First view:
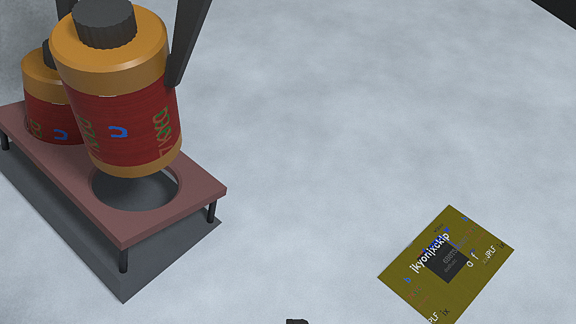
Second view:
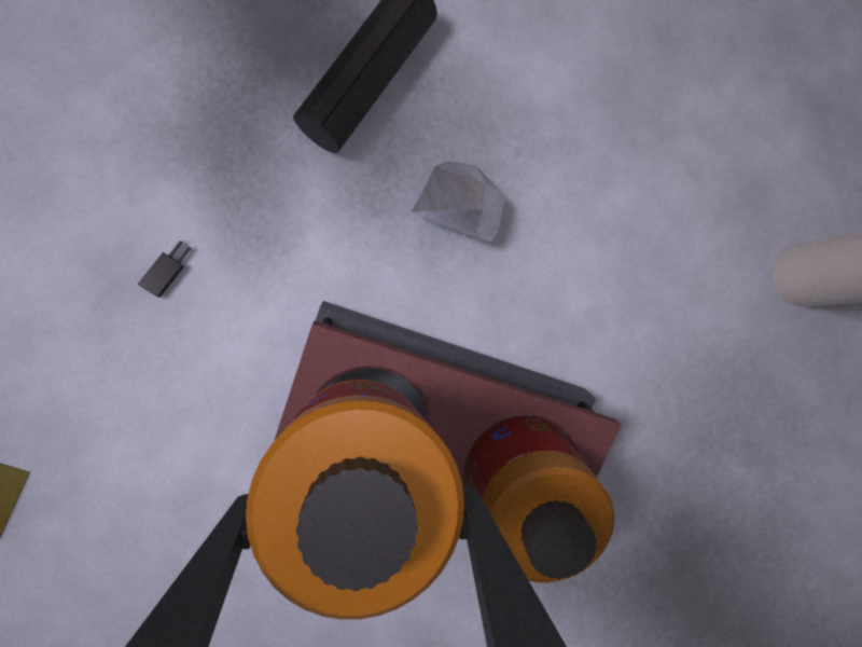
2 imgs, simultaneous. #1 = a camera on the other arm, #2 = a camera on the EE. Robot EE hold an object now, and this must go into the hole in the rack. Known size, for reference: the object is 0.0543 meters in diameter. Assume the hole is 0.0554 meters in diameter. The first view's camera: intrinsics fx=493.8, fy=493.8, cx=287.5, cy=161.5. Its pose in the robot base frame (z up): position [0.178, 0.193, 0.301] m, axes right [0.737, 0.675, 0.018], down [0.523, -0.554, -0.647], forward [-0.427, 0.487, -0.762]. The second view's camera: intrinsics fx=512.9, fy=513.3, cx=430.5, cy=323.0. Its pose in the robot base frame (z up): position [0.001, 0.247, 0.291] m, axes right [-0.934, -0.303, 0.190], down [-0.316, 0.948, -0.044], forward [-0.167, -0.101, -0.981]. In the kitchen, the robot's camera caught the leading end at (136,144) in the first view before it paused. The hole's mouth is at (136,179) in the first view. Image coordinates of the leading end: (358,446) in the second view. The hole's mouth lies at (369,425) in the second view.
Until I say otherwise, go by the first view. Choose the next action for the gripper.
Swing the object's back end 11 degrees to the right and 12 degrees away from the viewer, pivoting on its leading end. Shift the object 0.8 mm to the right and 7.8 mm away from the viewer. Then guide it straight in.
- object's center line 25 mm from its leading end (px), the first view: (129,114)
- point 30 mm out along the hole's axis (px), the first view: (137,143)
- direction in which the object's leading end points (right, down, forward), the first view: [-0.07, 0.63, 0.77]
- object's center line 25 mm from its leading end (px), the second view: (358,460)
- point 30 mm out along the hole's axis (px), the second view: (368,456)
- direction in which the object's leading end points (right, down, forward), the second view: [-0.14, 0.04, 0.99]
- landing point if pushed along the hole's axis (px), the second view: (361,411)
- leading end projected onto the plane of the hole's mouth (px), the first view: (134,187)
